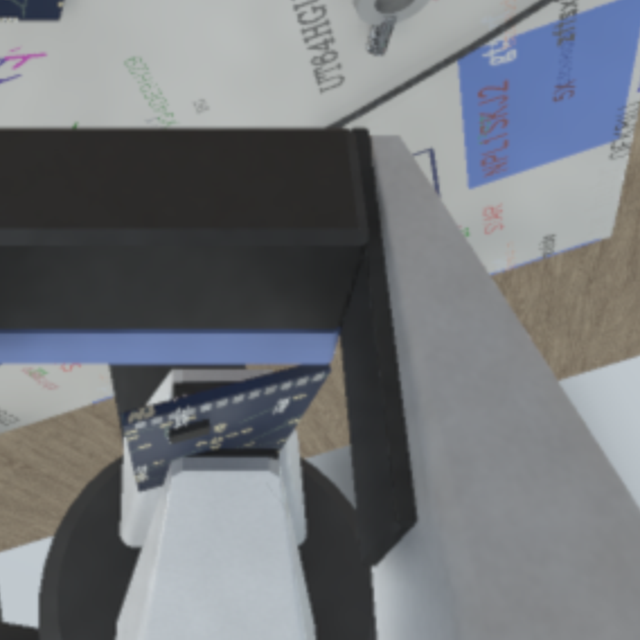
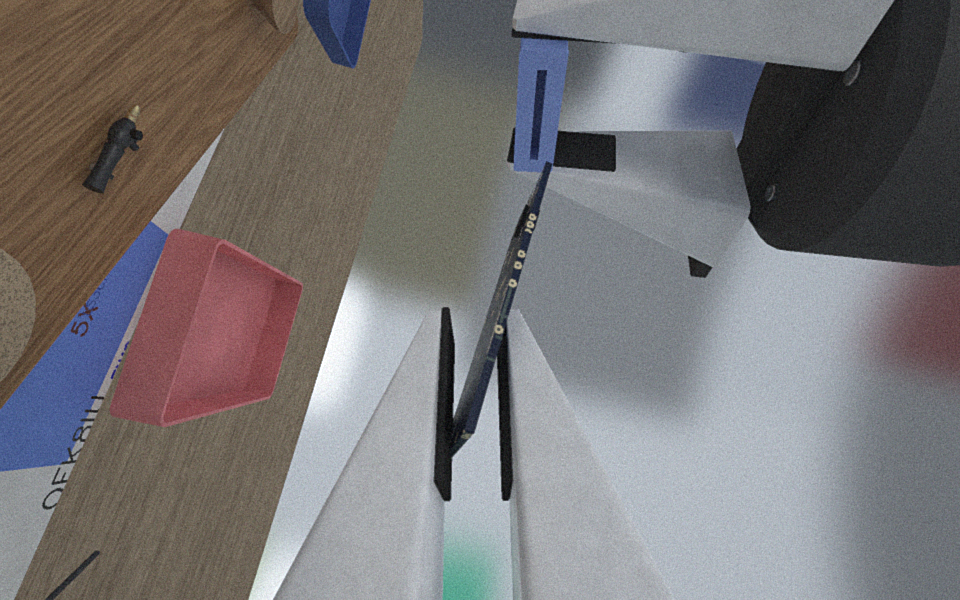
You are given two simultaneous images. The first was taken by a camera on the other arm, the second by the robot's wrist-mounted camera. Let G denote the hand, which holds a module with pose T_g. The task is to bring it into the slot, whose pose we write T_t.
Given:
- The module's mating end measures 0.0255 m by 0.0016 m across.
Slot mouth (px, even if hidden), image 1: (151, 309)
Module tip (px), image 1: (227, 390)
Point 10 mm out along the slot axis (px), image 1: (153, 351)
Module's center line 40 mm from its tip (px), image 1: (213, 445)
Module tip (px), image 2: (531, 199)
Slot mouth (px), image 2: (537, 118)
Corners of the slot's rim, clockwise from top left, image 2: (537, 69), (547, 70), (537, 159), (529, 159)
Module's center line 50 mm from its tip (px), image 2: (477, 374)
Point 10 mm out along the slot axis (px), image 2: (536, 142)
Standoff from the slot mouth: 21.6 mm
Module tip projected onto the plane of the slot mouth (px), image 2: (534, 145)
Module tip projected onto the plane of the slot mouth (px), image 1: (235, 308)

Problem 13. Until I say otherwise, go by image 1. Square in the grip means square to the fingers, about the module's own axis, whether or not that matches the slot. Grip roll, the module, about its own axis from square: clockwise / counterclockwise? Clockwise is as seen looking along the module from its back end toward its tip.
Clockwise

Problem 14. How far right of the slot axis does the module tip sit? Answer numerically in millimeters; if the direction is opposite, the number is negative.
8.4

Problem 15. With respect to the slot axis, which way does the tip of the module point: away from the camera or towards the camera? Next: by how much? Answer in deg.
Towards, 10 deg

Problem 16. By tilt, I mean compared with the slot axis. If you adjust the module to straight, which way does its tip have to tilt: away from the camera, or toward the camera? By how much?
Away from the camera, 10 degrees

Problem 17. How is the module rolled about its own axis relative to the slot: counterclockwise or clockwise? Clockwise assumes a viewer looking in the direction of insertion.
Clockwise

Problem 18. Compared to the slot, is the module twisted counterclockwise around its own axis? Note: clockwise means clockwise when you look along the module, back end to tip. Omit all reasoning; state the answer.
No
